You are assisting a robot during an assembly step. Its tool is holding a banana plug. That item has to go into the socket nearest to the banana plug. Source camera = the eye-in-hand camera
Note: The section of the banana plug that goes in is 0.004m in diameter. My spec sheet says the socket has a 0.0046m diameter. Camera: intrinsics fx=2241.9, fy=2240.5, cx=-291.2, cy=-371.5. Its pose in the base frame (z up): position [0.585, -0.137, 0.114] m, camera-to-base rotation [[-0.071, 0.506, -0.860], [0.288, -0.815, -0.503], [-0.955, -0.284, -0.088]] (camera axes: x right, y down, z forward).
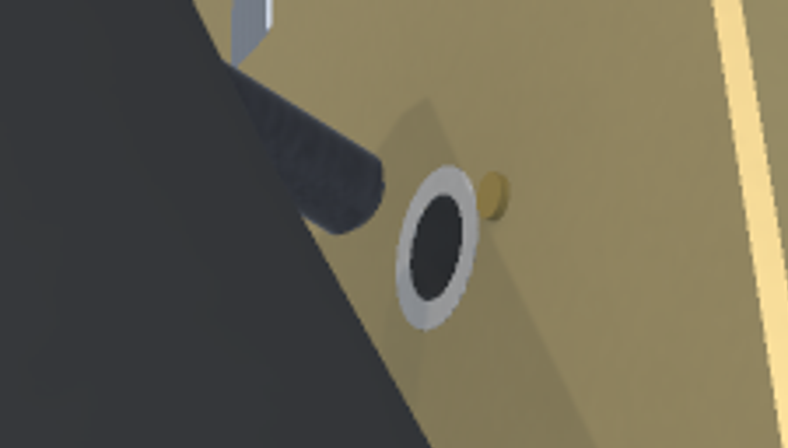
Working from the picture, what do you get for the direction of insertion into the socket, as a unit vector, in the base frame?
[0.00, 0.00, -1.00]
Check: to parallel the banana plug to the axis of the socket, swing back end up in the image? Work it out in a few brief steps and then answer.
Tip at (363, 200)
10 mm back along its center line: (179, 87)
If it were straight, that would be at (149, 140)
The difference has a component of 59.6 px up in the image
At about 23.28 px/mm, that's 59.6 / 23.28 = 2.6 mm
Its back end leans asin(2.6 / 10) = 15° that way, so its tip points down in the image
=> no
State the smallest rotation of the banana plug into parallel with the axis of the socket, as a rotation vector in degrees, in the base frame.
[15, 5, 0]
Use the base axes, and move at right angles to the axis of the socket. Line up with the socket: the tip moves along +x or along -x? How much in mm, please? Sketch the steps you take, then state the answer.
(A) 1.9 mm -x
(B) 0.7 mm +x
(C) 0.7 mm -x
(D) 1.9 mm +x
Move down in the image ≈ 1.1 mm, along [0.64, -0.76, 0.00]
Move farther from the camera ≈ -1.6 mm, along [-0.76, -0.64, 0.00]
x: 1.1 × 0.64 + -1.6 × -0.76 = 1.9 mm
=> D
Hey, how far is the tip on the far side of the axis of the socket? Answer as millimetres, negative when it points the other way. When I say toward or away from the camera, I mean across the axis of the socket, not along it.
+1.6
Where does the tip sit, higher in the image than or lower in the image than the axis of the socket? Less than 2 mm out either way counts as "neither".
neither
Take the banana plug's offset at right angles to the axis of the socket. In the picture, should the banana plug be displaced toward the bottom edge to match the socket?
Yes
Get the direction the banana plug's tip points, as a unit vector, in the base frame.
[0.09, -0.26, -0.96]
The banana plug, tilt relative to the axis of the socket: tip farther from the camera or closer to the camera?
farther
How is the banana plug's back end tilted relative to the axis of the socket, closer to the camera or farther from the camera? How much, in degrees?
closer, 6°
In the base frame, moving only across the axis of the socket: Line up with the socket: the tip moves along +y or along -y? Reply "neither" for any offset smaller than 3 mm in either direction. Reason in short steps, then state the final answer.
Move down in the image ≈ 1.1 mm, along [0.64, -0.76, 0.00]
Move farther from the camera ≈ -1.6 mm, along [-0.76, -0.64, 0.00]
y: 1.1 × -0.76 + -1.6 × -0.64 = 0.2 mm
=> neither
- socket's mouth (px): (436, 247)
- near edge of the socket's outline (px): (461, 254)
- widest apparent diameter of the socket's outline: 108 px
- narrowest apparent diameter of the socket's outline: 50 px
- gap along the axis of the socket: 2.9 mm
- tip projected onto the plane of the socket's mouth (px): (425, 218)
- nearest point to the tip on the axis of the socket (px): (373, 229)
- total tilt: 16°
